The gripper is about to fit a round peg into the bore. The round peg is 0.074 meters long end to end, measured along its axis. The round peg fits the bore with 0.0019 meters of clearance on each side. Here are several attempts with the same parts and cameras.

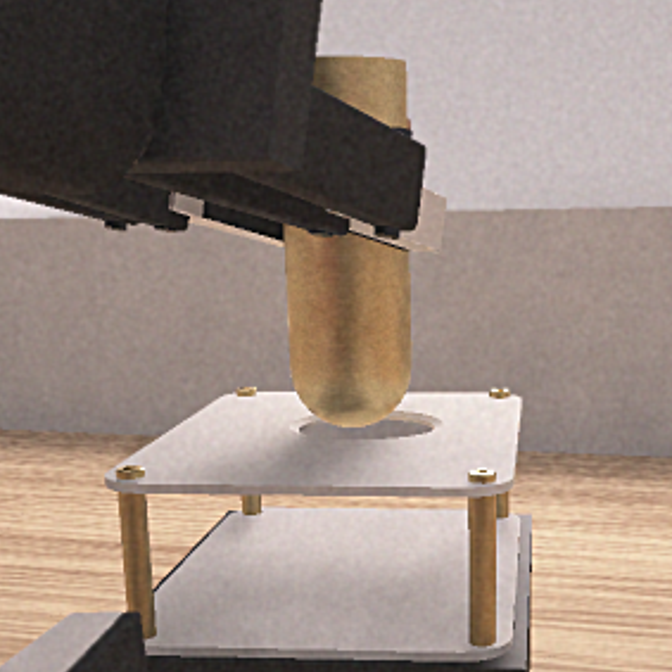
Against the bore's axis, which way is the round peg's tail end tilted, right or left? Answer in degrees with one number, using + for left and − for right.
0

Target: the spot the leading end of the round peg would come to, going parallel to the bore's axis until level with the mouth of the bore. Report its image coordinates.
[353, 427]

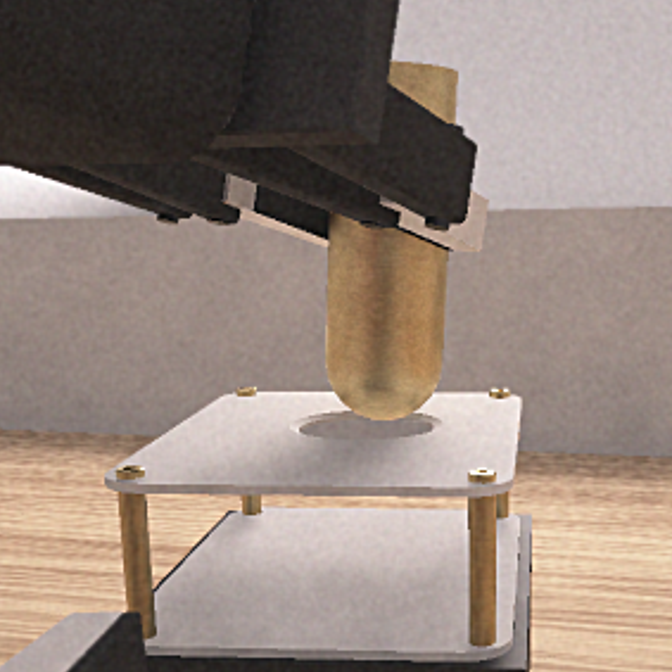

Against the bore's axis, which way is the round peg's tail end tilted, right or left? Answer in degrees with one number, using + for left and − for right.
-4

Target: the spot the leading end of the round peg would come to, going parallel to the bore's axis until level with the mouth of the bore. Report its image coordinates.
[381, 419]
